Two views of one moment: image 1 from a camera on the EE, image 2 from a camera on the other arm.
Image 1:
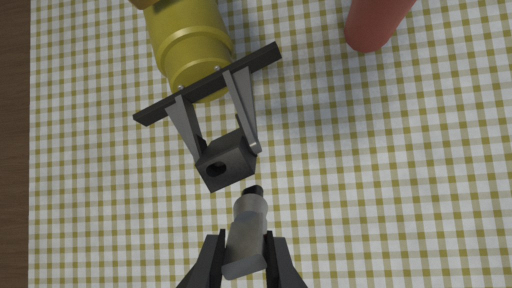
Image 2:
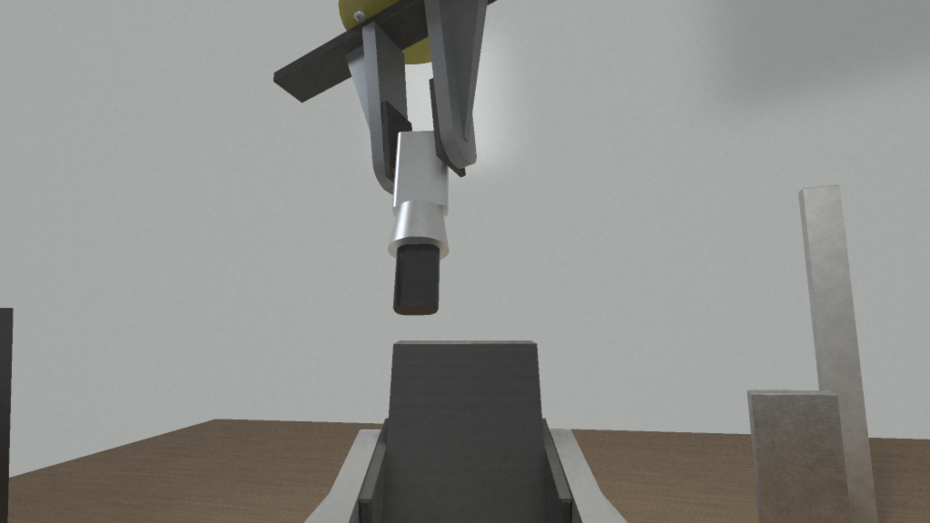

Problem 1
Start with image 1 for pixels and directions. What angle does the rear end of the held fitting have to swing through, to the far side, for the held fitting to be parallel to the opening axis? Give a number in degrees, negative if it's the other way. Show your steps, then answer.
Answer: If it were straight, the held fitting would be seen about 26° from end-on
It's seen about 26° from end-on
Its rear end leans 26 - 26 = 0°
=> 0

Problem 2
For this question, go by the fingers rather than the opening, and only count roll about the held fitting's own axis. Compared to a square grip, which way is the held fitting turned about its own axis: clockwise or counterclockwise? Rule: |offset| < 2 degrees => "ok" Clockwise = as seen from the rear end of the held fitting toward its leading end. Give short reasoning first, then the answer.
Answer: Across its leading end, its midline runs from (242, 195) to (262, 188)
Square in the fingers, that would run from (242, 191) to (263, 192)
So it's rolled about 26° counterclockwise
=> counterclockwise

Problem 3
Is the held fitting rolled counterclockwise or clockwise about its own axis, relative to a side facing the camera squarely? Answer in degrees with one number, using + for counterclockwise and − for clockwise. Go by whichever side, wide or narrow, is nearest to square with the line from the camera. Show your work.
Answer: Across its leading end, its midline runs from (242, 195) to (262, 188)
Square to the camera, that would run from (242, 190) to (262, 193)
So it's rolled about 30° counterclockwise
=> 30

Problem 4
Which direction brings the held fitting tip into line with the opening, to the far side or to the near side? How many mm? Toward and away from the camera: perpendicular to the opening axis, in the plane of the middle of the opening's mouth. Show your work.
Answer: Image 1: leading end at (252, 192), opening at (216, 169)
Image 2: leading end at (415, 310), opening at (483, 350)
Let g be the gap along the axis, d the offset away from image 1's camera, and s the offset to the right in image 1
s ≈ 25.9 mm
In image 1 it looks 3.3 mm out along the axis: 0.4 g + 0.9 d - 0.16 s = 3.3
In image 2 it looks 11.7 mm out along the axis: 0.95 g - 0.24 d - 0.2 s = 11.7
Solving: g = 17.9 mm, d = 0.3 mm
=> near side, 0.3 mm
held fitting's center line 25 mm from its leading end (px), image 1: (250, 213)
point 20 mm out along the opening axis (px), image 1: (210, 181)
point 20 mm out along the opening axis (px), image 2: (482, 277)
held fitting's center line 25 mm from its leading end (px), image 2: (419, 237)
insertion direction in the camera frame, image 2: [0.00, 0.89, -0.46]
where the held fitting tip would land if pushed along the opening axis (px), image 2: (413, 370)
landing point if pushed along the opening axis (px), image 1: (253, 180)
